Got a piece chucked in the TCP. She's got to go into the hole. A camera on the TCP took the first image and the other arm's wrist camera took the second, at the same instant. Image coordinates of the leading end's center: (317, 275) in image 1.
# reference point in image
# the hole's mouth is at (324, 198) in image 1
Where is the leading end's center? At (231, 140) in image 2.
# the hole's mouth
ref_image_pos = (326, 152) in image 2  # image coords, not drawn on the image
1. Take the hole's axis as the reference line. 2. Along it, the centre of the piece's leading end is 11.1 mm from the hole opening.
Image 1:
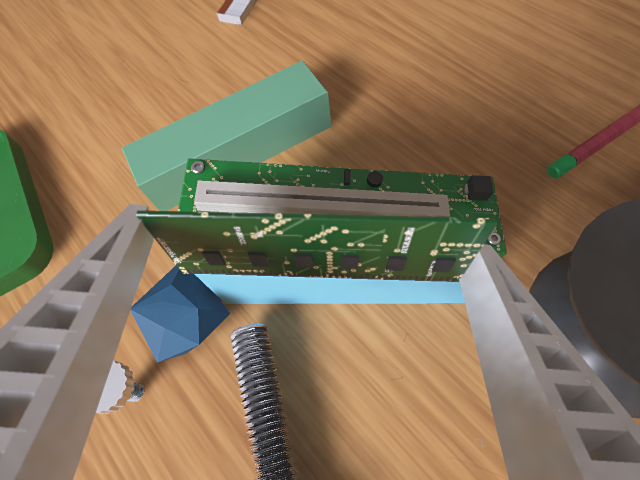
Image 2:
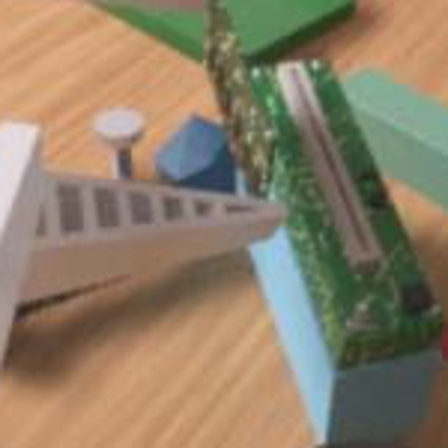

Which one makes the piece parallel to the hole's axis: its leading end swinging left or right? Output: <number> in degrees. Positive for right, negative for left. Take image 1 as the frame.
-7

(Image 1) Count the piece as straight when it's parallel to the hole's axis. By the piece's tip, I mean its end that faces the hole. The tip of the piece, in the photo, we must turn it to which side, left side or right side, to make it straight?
left

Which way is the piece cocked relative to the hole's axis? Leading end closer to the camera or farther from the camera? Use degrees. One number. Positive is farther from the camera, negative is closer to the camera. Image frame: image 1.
-2

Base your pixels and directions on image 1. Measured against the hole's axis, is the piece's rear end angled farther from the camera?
yes

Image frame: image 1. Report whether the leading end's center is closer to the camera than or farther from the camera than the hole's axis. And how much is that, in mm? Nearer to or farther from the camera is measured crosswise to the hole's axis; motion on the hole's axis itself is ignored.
36.7 mm closer

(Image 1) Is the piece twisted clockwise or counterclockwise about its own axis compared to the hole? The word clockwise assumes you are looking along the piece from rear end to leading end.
clockwise

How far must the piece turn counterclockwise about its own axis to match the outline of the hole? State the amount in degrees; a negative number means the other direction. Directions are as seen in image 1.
2
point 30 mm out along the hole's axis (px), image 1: (331, 152)
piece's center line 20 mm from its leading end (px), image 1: (315, 248)
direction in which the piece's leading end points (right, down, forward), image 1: [0.05, 0.48, 0.88]
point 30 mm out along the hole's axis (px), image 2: (337, 94)
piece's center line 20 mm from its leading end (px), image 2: (235, 95)
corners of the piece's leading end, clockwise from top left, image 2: (205, 68), (209, 68), (262, 228), (257, 228)
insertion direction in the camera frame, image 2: [-0.10, 0.65, 0.76]
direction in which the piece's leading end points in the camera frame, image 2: [-0.12, 0.73, 0.67]
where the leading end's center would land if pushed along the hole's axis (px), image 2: (229, 161)
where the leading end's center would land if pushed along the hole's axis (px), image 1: (315, 286)

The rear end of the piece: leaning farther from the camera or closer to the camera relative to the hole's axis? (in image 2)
farther
